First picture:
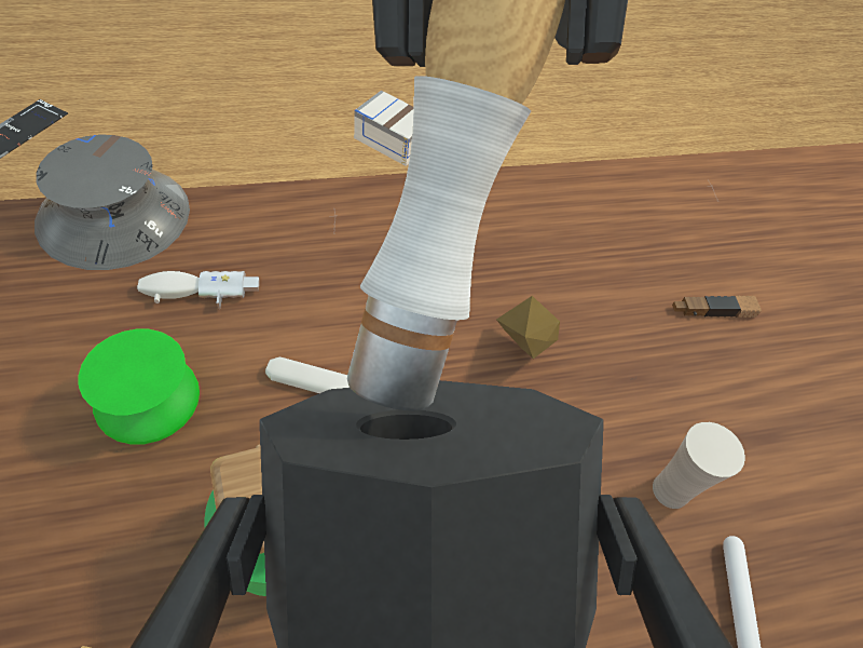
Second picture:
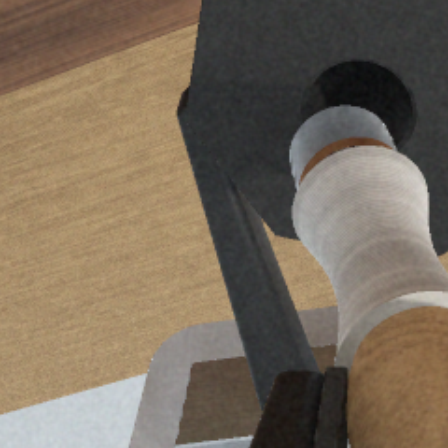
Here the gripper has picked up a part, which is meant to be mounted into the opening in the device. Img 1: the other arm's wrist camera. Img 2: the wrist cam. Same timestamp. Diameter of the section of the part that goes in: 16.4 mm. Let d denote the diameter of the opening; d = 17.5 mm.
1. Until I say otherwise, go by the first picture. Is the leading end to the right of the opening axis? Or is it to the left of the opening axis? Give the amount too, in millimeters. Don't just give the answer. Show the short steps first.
Leading end at (389, 391), opening at (406, 423)
Gap along the axis ≈ 6.9 mm
Pushed straight in, it lands at (389, 428)
Its miss has a component of 16.5 px to the left
Scale that way ≈ 5.34 px/mm
Offset = 16.5 / 5.34 = 3.1 mm
Answer: left, 3.1 mm
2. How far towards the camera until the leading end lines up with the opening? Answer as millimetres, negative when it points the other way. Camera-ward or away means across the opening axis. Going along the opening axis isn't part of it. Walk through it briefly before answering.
The first picture: leading end at (389, 391), opening at (406, 423)
The second picture: leading end at (340, 150), opening at (358, 112)
Let g be the gap along the axis, d the offset away from the first picture's camera, and s the offset to the right in the first picture
s ≈ -3.1 mm
In the first picture it looks 5.7 mm out along the axis: 0.96 g + 0.29 d = 5.7
In the second picture it looks 6.6 mm out along the axis: 0.42 g - 0.81 d - 0.41 s = 6.6
Solving: g = 6.9 mm, d = -3.0 mm
Answer: -3.0
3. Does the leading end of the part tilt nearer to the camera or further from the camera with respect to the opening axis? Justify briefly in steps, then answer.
If it were straight, the part would be seen about 76° from end-on
It's seen about 70° from end-on
Its tail end leans 76 - 70 = 6° nearer to the camera, so its leading end points further from the camera
Answer: further
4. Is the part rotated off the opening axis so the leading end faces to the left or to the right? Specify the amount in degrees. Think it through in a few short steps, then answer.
Leading end at (389, 391)
50 mm back along its center line: (466, 117)
If it were straight, that would be at (386, 109)
The difference has a component of 78.3 px to the right
At about 5.89 px/mm, that's 78.3 / 5.89 = 13.3 mm
Its tail end leans asin(13.3 / 50) = 15° that way, so its leading end points to the left
Answer: left, 15°
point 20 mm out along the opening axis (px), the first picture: (405, 318)
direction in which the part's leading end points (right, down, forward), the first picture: [-0.27, 0.94, 0.22]
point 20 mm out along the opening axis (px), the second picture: (345, 168)
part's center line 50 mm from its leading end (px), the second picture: (411, 343)
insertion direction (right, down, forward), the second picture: [0.03, -0.38, 0.92]
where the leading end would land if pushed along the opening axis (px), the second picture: (345, 131)
